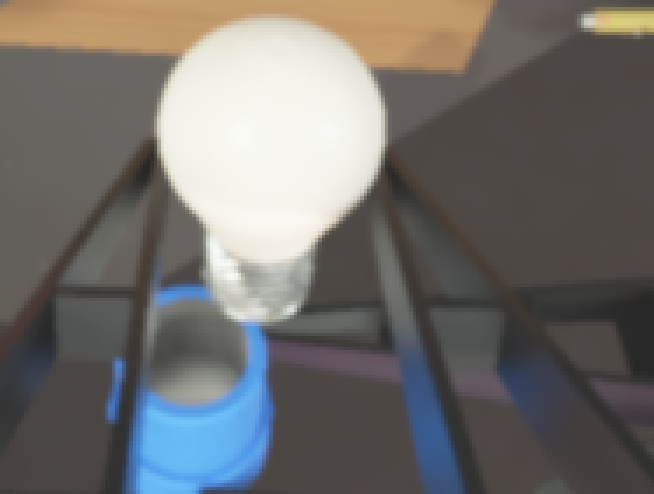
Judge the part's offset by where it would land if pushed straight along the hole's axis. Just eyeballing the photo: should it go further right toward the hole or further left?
It should go further left.
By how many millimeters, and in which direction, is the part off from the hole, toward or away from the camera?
10.0 mm away from the camera
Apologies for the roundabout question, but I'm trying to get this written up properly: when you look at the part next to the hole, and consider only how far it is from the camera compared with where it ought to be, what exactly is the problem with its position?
It's too far from the camera
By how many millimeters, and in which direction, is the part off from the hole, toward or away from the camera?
10.0 mm away from the camera
